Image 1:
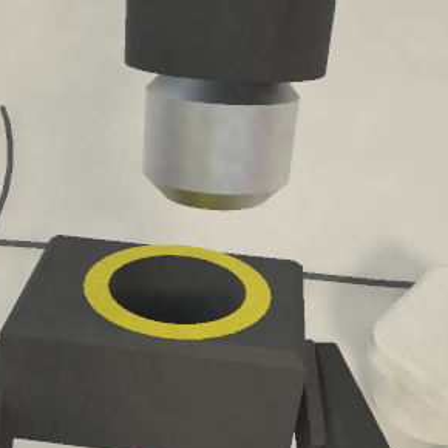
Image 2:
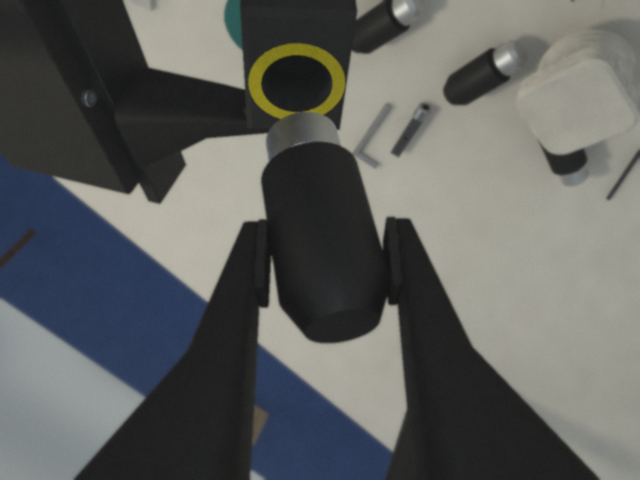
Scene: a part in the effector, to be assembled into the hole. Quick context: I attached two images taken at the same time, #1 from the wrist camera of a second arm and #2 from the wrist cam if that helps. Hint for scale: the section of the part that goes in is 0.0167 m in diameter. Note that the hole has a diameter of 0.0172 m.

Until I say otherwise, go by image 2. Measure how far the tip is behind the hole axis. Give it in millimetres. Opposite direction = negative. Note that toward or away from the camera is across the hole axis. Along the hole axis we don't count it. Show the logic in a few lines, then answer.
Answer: Image 2: tip at [300, 131], hole at [297, 85]
Image 1: tip at [213, 195], hole at [177, 287]
Let g be the gap along the axis, d the offset away from image 2's camera, and s the offset to the right in image 2
s ≈ 0.4 mm
In image 2 it looks 10.5 mm out along the axis: 0.64 g + 0.76 d = 10.5
In image 1 it looks 10.9 mm out along the axis: 0.87 g + 0.49 s = 10.9
Solving: g = 12.3 mm, d = 3.5 mm
Final answer: 3.5

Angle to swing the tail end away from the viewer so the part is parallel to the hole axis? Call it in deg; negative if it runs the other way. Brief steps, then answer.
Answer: Tip at [300, 131]
30 mm back along its center line: [323, 237]
If it were straight, that would be at [303, 239]
The difference has a component of 1.1 px toward the viewer
At about 2.72 px/mm, that's 1.1 / 2.72 = 0.4 mm
Its tail end leans asin(0.4 / 30) = 1° that way, so its tip points away from the viewer
Final answer: 1

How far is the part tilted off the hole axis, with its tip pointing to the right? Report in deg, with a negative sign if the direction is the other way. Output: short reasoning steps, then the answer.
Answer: Tip at [300, 131]
30 mm back along its center line: [323, 237]
If it were straight, that would be at [303, 239]
The difference has a component of 19.4 px to the right
At about 4.97 px/mm, that's 19.4 / 4.97 = 3.9 mm
Its tail end leans asin(3.9 / 30) = 7° that way, so its tip points to the left
Final answer: -7

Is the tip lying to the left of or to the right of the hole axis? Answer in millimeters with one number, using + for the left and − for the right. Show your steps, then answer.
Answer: Tip at [300, 131], hole at [297, 85]
Gap along the axis ≈ 12.3 mm
Pushed straight in, it lands at [299, 95]
Its miss has a component of 1.7 px to the right
Scale that way ≈ 4.11 px/mm
Offset = 1.7 / 4.11 = 0.4 mm
Final answer: -0.4

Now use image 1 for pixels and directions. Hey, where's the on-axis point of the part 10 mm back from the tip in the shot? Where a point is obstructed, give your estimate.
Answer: [221, 105]

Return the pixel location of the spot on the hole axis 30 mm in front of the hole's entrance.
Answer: [197, 31]

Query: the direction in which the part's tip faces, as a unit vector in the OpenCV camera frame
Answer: [-0.05, 0.88, 0.47]

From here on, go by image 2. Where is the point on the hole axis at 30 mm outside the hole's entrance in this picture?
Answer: [299, 181]

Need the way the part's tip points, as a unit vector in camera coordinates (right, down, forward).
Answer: [-0.17, -0.82, 0.55]

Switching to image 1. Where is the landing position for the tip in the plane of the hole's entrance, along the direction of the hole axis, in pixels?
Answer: [204, 288]
